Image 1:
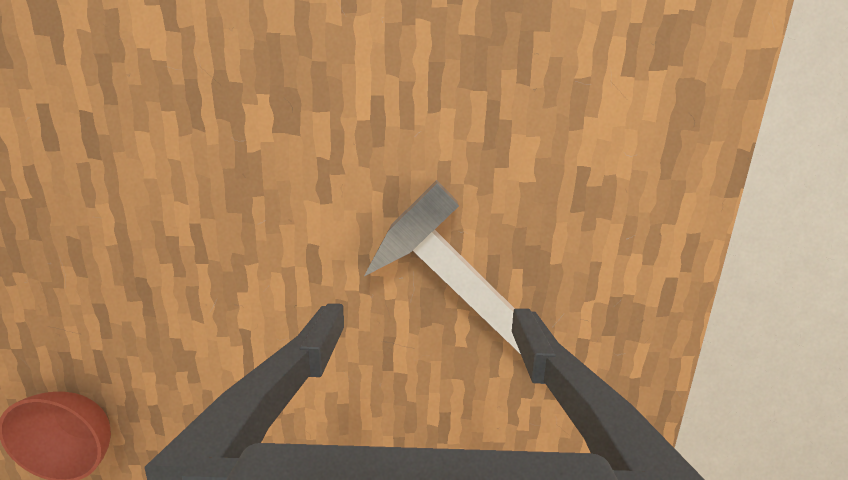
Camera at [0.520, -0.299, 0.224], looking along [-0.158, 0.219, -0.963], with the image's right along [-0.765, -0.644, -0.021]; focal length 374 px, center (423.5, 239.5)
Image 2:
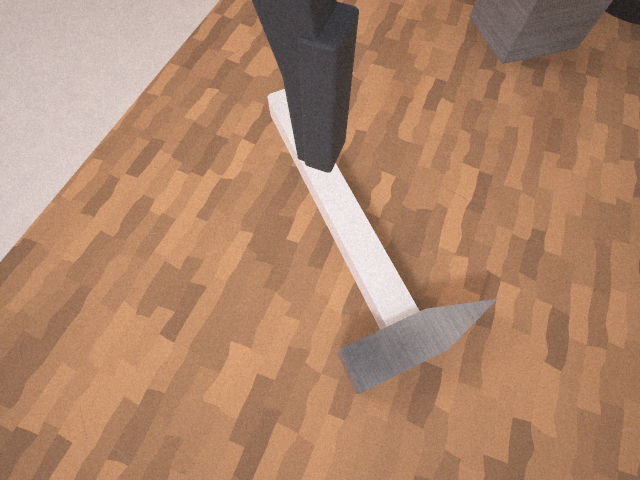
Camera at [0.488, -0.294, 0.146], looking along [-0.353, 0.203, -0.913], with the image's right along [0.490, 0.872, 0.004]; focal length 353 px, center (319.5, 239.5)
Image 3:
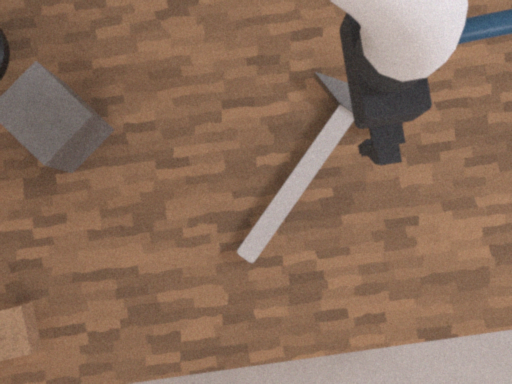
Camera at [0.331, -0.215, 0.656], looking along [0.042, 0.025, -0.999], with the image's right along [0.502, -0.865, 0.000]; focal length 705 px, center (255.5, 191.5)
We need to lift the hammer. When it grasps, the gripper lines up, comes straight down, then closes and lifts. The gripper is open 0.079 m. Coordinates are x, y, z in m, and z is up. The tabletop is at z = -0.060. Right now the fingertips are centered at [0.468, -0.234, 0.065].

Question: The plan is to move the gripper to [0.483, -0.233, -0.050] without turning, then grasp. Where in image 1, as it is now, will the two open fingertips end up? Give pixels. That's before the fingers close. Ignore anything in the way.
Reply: [361, 235] and [464, 237]

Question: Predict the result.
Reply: It's held firmly, and lifts cleanly.
